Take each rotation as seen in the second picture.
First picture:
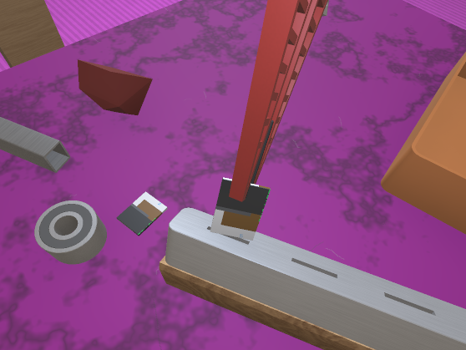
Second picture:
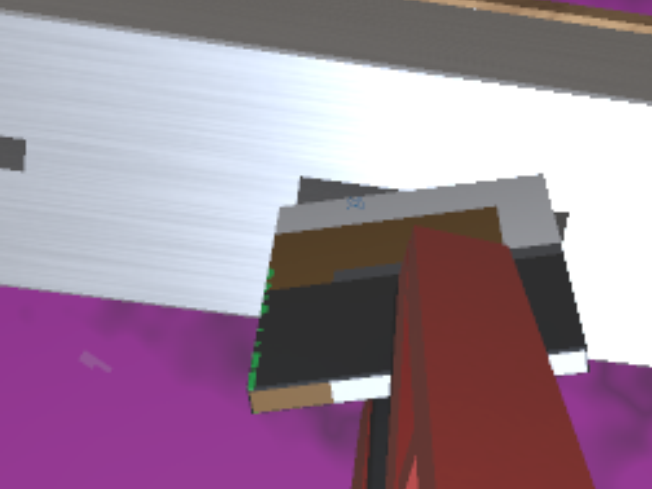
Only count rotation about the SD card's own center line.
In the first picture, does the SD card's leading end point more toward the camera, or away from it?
away
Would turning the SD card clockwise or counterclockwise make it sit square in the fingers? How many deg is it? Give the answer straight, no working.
clockwise, 21.2°
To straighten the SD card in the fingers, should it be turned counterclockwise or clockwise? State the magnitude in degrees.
clockwise, 21.2°
